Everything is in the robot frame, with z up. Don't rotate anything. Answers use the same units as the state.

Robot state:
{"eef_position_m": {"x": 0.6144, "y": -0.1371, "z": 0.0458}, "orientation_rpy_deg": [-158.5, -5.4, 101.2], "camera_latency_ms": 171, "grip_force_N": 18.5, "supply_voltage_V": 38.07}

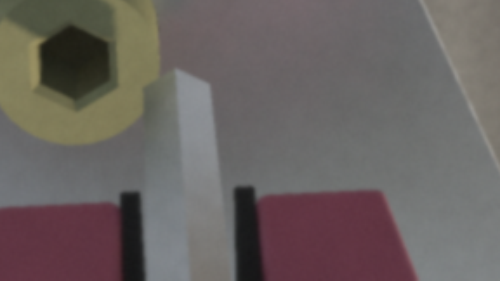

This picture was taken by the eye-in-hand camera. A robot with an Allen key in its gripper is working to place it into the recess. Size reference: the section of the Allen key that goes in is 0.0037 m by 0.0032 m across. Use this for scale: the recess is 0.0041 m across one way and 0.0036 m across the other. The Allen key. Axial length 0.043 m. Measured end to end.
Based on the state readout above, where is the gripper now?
{"x": 0.6144, "y": -0.1371, "z": 0.0458}

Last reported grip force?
18.5 N
